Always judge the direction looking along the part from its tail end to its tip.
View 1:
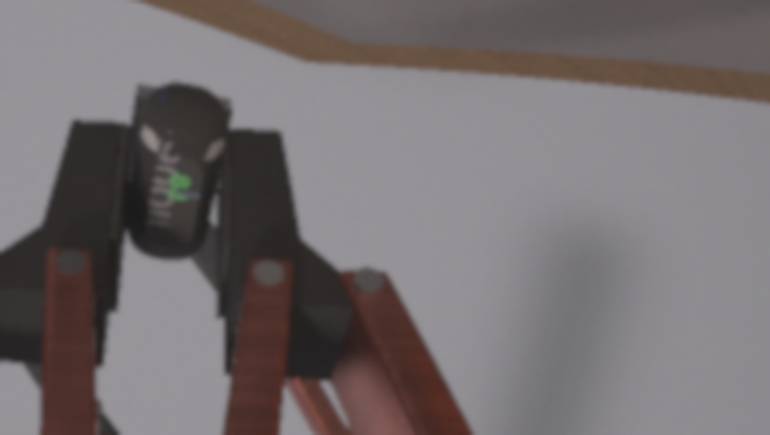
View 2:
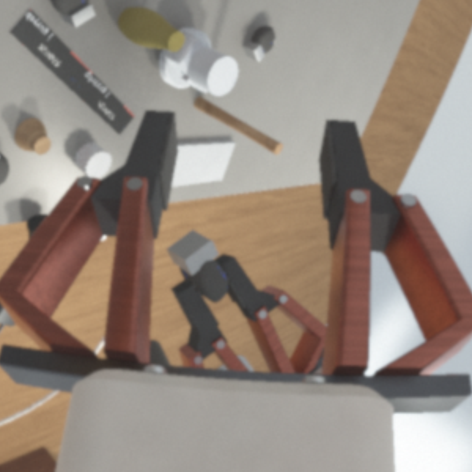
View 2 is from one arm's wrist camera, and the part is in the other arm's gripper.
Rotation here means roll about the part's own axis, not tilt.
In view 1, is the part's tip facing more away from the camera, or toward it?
away

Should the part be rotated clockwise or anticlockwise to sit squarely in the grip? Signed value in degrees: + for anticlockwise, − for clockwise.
6

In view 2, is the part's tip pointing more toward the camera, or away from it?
toward
